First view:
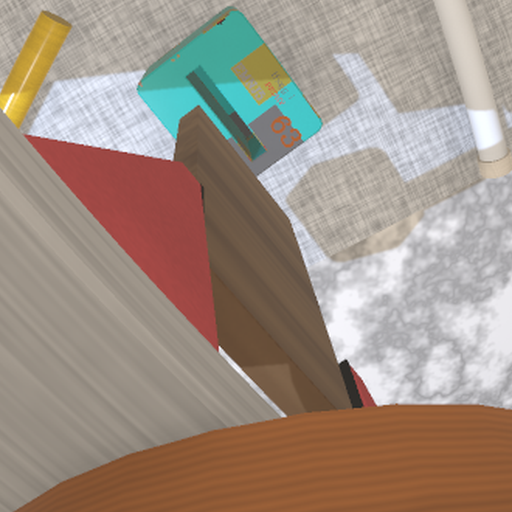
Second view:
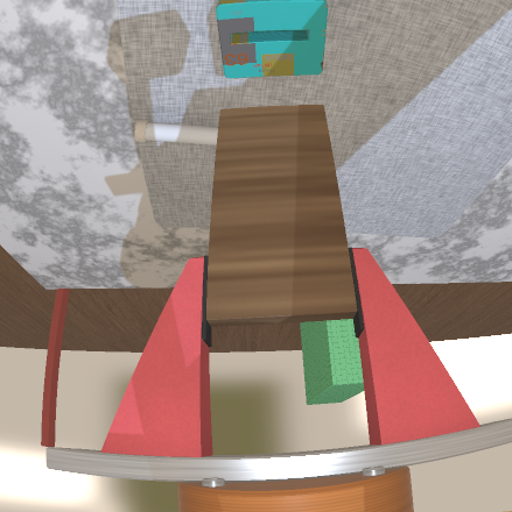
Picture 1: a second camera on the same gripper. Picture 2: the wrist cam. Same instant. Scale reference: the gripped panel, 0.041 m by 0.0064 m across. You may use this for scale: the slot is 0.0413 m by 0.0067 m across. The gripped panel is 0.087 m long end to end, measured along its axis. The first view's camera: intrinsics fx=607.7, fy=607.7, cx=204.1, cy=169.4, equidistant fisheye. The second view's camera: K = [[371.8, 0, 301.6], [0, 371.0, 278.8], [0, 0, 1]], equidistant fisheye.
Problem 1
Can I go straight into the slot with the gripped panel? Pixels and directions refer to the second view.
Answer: Yes. It's lined up and straight, so push it straight in.
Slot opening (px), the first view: [226, 114]
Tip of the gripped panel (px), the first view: [236, 170]
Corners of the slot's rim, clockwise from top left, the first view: [185, 77], [200, 66], [266, 151], [252, 161]
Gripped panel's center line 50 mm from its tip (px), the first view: [250, 252]
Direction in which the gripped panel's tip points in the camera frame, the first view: [0.00, -0.31, 0.95]
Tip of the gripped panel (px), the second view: [272, 111]
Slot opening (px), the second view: [269, 36]
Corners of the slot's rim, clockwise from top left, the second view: [230, 33], [309, 30], [308, 40], [231, 44]
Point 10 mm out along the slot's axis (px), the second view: [270, 44]
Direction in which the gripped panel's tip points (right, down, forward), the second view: [-0.07, -0.90, 0.42]
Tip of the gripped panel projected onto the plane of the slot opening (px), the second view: [269, 36]
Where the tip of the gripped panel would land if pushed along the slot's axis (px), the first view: [227, 114]

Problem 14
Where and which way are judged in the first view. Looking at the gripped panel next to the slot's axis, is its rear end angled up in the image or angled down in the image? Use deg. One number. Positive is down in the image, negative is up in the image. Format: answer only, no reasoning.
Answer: 0

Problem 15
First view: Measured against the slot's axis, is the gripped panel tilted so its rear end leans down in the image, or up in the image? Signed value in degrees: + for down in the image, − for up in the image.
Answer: 0
